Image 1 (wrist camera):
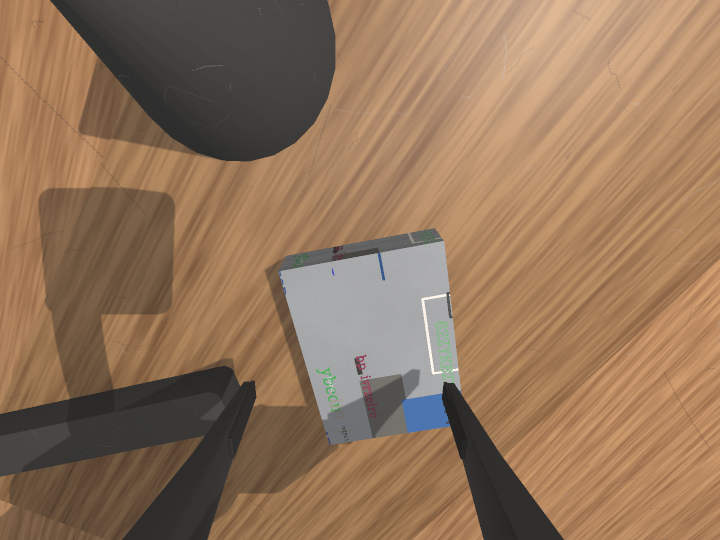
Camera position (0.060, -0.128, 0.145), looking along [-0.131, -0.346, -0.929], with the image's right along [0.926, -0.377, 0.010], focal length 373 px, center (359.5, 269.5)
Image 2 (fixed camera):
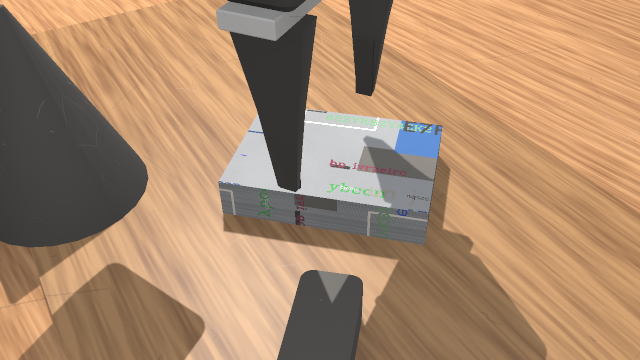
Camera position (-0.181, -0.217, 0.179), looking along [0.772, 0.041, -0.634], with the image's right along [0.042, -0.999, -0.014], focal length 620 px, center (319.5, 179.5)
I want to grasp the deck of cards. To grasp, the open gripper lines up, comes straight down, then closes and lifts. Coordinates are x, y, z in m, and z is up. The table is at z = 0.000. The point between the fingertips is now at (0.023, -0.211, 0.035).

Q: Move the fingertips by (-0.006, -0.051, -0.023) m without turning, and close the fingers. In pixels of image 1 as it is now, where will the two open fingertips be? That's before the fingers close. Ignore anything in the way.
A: (308, 441) and (452, 442)

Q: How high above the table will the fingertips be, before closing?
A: 0.012 m

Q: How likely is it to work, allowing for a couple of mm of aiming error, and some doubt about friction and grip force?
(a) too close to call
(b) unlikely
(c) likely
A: b
